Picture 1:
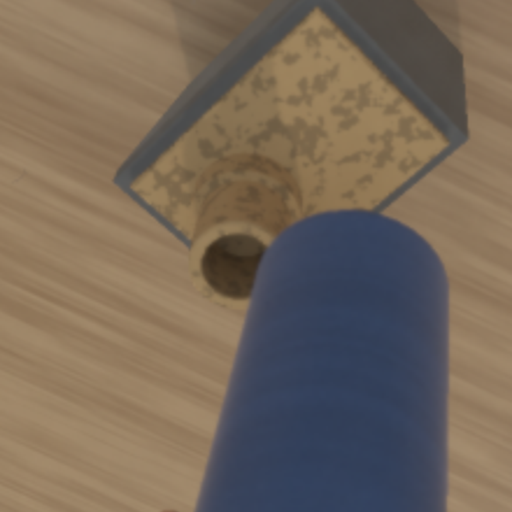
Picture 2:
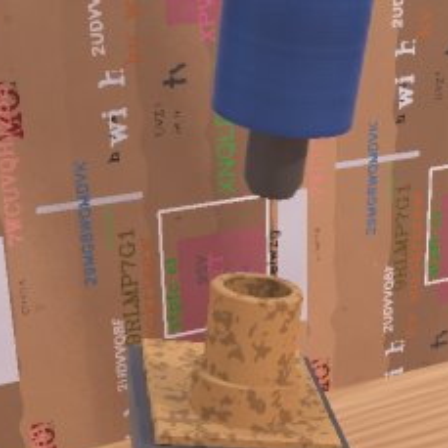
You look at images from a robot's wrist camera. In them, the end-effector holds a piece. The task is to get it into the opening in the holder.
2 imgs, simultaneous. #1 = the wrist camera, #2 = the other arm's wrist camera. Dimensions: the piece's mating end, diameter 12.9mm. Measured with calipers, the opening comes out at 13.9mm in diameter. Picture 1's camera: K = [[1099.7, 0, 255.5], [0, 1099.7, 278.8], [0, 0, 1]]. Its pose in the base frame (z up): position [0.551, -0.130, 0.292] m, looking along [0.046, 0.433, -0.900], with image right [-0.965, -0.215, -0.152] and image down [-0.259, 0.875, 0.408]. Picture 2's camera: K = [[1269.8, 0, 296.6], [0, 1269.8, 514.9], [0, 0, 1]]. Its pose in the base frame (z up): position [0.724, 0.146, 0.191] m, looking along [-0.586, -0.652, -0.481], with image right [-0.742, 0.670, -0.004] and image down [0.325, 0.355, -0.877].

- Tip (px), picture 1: (359,233)
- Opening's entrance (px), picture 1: (238,267)
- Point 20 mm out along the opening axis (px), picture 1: (230,325)
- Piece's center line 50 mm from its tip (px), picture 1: (331,438)
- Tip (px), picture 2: (271,191)
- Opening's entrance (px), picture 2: (257,286)
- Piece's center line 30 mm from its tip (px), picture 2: (291,49)
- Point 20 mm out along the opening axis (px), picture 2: (269,187)
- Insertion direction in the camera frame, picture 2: [-0.13, 0.88, 0.46]
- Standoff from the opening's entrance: 13.4 mm
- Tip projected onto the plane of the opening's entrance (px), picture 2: (263,251)
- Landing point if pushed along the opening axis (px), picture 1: (357,198)

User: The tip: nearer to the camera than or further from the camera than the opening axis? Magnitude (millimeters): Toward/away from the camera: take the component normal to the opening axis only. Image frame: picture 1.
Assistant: Nearer, 15.2 mm

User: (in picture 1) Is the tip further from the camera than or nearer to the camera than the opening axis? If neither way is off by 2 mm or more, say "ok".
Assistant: Nearer

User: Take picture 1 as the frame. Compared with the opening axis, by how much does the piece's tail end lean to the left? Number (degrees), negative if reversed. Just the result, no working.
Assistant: +5

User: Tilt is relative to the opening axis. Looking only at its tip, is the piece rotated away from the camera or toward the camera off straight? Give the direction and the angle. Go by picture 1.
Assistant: Toward the camera, 5°
